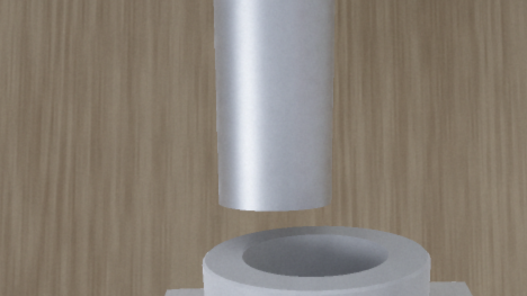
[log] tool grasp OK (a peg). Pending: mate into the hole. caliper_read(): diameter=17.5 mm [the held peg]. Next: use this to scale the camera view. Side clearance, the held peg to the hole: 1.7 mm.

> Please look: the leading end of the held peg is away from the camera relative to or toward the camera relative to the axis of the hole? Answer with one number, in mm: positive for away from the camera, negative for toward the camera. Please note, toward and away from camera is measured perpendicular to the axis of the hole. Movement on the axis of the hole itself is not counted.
11.4
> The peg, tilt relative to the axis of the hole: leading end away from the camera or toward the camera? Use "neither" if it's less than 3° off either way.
toward
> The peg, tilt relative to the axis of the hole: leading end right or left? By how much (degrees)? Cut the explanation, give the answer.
1° left
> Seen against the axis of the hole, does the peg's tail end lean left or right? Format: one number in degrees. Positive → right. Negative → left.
1
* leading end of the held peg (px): (274, 202)
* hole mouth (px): (314, 253)
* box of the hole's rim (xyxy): [242, 234, 388, 276]
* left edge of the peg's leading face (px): (219, 202)
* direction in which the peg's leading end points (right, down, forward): [0.01, 0.96, 0.28]
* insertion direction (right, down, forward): [0.04, 0.93, 0.35]
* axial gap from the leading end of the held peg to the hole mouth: 5.1 mm
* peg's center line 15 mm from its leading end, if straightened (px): (271, 102)
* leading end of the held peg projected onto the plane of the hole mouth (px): (275, 233)
